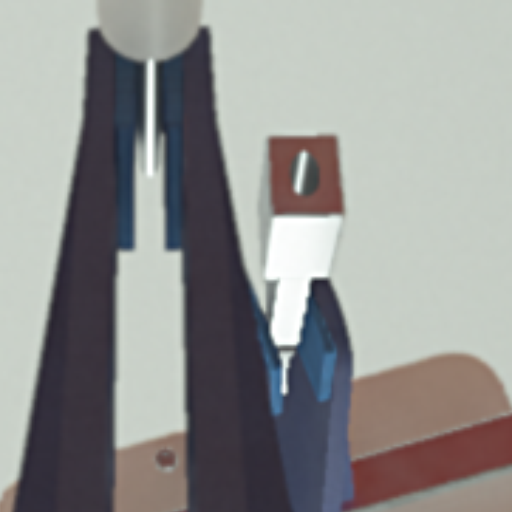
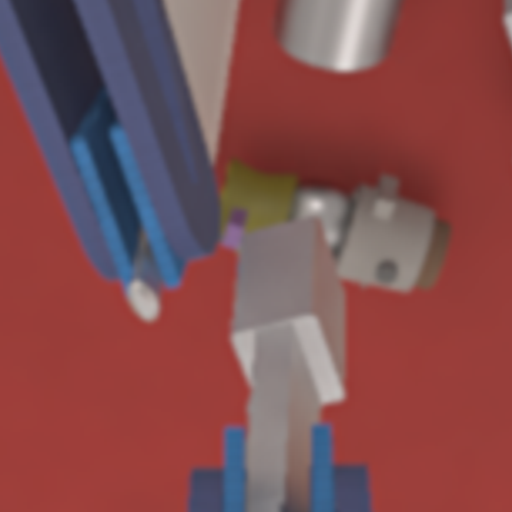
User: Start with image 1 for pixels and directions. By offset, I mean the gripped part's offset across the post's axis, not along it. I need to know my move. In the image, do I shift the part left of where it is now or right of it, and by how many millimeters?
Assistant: Left of it, 17.4 mm
